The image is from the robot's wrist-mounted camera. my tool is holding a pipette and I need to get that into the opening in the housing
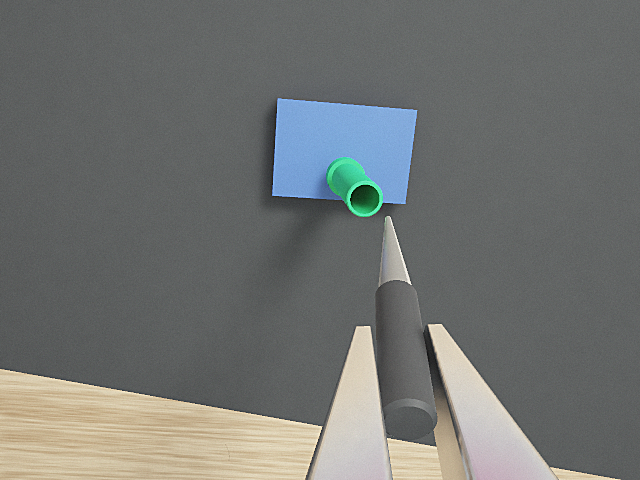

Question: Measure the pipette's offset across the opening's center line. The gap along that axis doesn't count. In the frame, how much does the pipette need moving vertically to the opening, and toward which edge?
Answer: 5.7 mm, toward the top edge

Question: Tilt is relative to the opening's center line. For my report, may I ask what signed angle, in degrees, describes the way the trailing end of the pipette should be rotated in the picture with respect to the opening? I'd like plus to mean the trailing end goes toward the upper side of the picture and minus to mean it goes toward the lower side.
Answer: +12.6°

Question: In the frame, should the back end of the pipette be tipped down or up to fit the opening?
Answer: up

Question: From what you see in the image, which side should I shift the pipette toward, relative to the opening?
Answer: The left

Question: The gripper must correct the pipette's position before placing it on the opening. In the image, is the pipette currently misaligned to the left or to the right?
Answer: To the right

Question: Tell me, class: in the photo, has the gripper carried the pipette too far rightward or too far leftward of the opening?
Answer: It has carried it too far rightward.

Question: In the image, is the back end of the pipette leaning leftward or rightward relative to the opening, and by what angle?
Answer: Leftward, 9.1°
